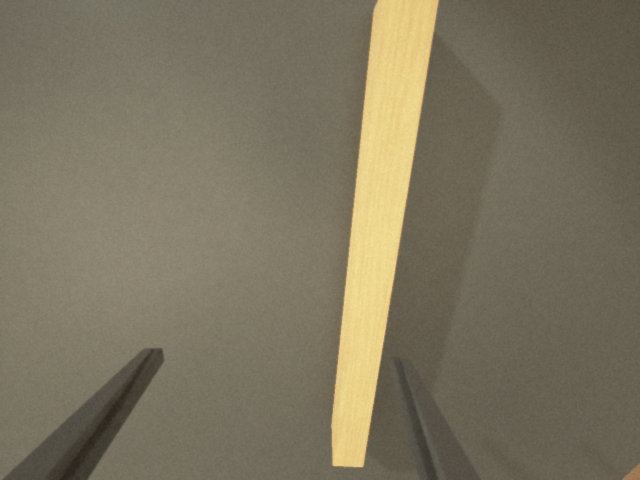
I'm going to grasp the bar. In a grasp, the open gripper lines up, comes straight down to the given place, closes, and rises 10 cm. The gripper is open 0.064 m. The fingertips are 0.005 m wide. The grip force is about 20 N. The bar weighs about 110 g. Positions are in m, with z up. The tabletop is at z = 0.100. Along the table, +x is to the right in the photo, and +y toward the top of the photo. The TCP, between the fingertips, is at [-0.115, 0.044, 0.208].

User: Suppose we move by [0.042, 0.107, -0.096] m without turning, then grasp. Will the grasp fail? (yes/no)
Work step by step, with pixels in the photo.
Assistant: Open fingertips: [317, 6] and [462, 13]
Their height above the table: 0.012 m
Way in: clear.
The fingers overlap it by 0.019 m from their tips.
Width at the pads: 0.020 m
Once gripped, the pads press on it head-on.
Weight: about 110 g
Center of mass: [367, 280], 0.132 m horizontally from the middle of where it's gripped
The pads can hold that.
Answer: no

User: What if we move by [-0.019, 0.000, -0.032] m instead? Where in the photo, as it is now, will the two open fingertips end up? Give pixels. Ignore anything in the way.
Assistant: [153, 294] and [324, 301]
